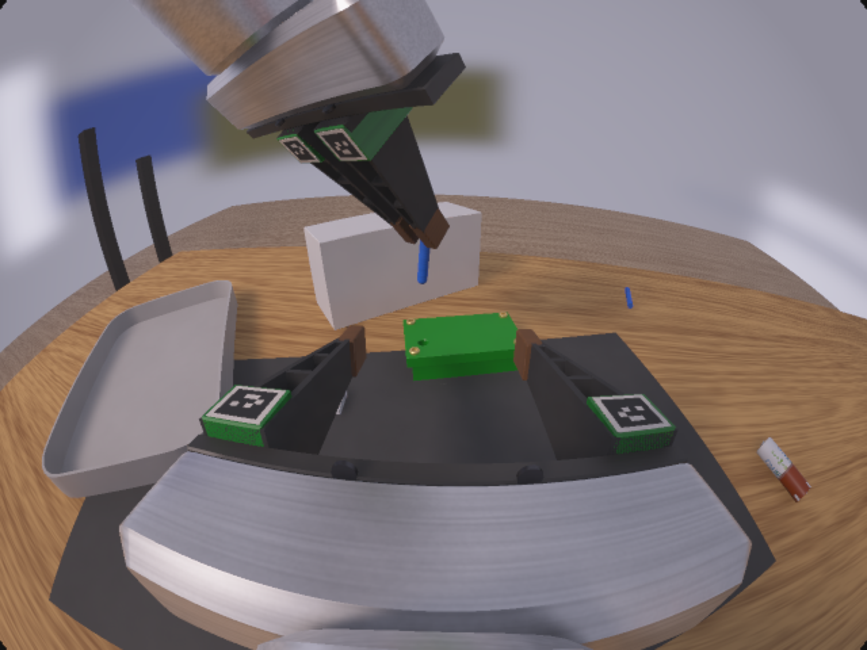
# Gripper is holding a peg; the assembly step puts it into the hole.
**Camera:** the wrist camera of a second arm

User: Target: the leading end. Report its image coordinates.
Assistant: (421, 283)

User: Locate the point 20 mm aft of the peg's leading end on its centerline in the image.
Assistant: (424, 251)

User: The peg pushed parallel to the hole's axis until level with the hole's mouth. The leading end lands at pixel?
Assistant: (423, 346)

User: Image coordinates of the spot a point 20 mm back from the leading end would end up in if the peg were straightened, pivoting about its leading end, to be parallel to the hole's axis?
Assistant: (421, 251)

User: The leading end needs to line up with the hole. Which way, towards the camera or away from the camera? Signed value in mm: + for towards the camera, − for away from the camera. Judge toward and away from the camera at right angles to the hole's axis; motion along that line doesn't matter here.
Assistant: -4

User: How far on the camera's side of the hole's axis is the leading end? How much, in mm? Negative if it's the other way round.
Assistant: 4

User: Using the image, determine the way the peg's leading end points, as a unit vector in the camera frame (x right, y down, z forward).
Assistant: [-0.09, 0.84, 0.53]

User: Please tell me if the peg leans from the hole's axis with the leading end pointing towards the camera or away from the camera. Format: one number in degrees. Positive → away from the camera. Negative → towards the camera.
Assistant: 0

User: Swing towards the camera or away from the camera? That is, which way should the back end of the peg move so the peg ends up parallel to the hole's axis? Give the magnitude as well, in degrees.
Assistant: 0°

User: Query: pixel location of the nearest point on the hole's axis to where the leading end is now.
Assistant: (420, 280)

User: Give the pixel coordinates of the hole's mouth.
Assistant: (422, 342)

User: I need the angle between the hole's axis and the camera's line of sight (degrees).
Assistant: 54°
